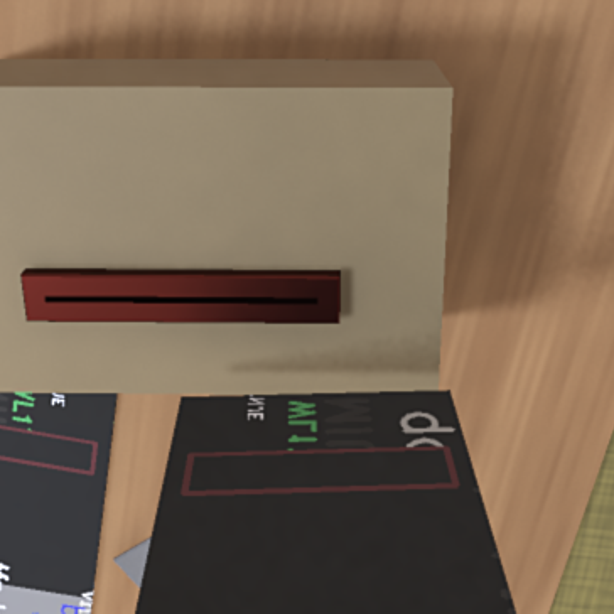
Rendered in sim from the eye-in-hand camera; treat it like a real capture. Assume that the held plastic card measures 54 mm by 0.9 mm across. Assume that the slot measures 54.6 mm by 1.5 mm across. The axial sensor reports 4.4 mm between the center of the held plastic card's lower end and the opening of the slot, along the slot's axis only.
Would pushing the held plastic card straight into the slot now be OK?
Not yet. Swing the held plastic card's tail end 4° left and 3° towards the camera, pivoting on its tip. Shift the held plastic card 31 mm left and 12 mm towards the camera. Then slide it straight in.
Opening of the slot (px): (180, 300)
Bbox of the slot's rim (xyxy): [48, 295, 313, 304]
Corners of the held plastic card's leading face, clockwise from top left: (188, 395), (443, 389), (442, 393), (188, 399)
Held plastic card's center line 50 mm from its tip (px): (325, 600)
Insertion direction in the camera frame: [0.02, -0.32, 0.95]
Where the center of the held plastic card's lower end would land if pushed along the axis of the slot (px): (317, 383)
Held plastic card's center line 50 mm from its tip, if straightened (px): (303, 580)
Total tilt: 5°
